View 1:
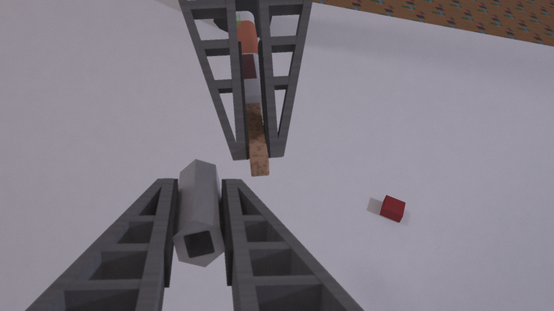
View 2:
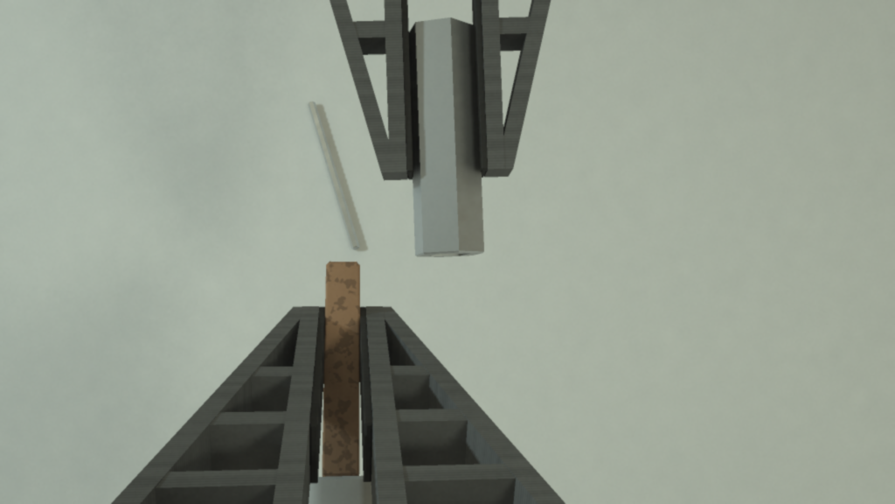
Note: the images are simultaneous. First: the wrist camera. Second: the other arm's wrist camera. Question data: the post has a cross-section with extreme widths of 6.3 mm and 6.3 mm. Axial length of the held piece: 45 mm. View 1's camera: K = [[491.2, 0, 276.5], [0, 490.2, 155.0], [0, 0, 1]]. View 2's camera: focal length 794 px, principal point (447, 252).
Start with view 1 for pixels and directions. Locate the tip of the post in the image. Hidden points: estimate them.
(260, 170)
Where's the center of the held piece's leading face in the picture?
(200, 177)
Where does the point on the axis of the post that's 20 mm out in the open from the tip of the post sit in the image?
(265, 211)
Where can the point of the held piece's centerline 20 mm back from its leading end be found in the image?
(199, 202)
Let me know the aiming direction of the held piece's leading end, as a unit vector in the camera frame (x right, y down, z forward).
[-0.14, -0.34, 0.93]
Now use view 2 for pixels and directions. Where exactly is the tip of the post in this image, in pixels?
(343, 266)
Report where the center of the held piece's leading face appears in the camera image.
(449, 254)
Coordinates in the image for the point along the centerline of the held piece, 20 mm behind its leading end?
(445, 153)
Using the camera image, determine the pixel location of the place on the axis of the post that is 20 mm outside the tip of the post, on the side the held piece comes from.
(344, 173)
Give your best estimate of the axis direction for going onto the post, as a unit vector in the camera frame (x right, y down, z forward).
[0.04, 0.93, -0.38]
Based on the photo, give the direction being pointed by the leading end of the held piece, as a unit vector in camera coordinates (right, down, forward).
[0.04, 1.00, -0.07]
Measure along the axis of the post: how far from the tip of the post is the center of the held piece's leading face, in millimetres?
2.2 mm
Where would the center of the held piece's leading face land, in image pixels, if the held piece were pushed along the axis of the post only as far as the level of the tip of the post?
(449, 265)
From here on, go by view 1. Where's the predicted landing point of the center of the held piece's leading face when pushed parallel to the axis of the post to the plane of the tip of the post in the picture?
(200, 173)
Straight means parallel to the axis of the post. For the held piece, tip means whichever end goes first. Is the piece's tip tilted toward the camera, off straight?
No.
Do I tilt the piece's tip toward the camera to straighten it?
Yes.
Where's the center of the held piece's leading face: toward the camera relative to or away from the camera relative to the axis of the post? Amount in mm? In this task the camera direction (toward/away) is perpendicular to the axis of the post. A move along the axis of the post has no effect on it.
toward, 0.4 mm
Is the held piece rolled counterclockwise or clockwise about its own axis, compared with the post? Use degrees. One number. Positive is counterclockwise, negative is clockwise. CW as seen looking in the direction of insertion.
+7
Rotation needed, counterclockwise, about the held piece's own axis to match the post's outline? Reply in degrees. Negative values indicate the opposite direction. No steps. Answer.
-7
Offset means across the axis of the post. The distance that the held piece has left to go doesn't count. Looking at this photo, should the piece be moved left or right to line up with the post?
It should be moved right.
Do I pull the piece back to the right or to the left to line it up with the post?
right
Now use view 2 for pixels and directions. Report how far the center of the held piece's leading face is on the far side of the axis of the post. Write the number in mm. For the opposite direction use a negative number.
+0.7
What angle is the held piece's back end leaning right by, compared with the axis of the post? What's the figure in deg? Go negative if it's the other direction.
-1
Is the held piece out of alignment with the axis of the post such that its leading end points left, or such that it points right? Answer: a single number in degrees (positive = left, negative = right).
-1
